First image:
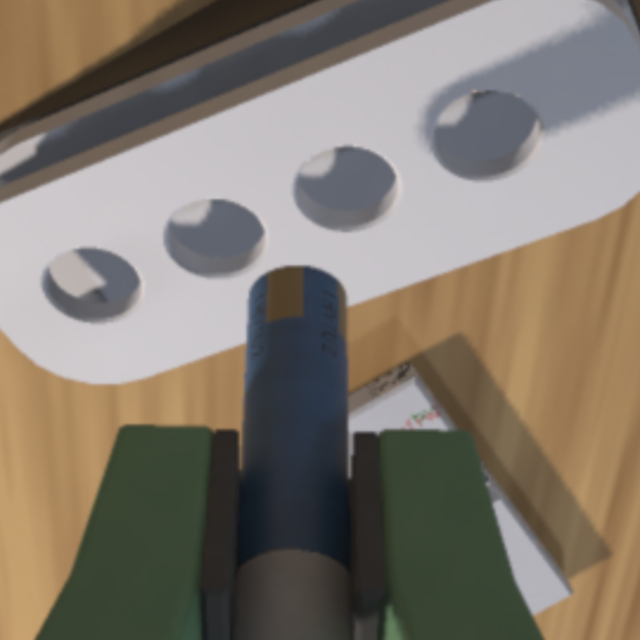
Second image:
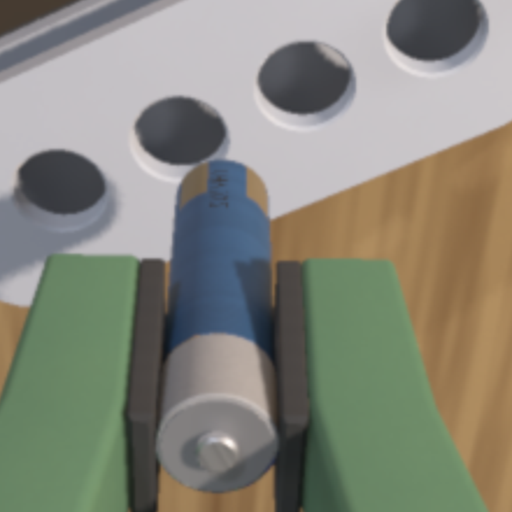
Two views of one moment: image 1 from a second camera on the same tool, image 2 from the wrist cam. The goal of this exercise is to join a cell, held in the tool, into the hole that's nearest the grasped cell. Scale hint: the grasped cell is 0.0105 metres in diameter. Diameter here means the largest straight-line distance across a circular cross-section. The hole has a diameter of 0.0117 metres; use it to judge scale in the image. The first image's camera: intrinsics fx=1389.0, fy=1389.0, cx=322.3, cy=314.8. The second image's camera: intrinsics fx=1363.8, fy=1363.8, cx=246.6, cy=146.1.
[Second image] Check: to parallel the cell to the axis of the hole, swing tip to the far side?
no
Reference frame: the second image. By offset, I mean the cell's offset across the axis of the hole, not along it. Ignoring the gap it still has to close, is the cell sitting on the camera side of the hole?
Yes
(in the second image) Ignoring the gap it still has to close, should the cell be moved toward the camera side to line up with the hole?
No
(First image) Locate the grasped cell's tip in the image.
(297, 296)
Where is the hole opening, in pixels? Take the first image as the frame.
(347, 189)
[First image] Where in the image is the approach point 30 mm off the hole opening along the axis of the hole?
(351, 379)
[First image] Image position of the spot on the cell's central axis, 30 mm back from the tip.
(293, 535)
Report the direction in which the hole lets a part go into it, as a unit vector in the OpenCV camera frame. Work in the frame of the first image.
[0.00, -0.69, 0.73]
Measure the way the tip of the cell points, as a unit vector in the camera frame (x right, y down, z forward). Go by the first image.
[0.00, -0.74, 0.67]
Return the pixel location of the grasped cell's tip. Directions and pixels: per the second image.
(222, 199)
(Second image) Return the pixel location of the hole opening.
(179, 140)
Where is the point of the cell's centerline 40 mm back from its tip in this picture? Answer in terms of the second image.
(217, 417)
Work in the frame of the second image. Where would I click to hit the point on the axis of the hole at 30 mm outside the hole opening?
(168, 284)
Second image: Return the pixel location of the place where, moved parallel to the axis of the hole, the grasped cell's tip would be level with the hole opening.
(223, 128)
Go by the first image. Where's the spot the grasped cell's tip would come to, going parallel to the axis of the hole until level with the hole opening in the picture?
(299, 201)
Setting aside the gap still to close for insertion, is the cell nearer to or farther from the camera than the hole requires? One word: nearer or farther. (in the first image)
farther
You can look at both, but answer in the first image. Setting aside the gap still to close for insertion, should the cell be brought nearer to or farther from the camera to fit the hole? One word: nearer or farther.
nearer
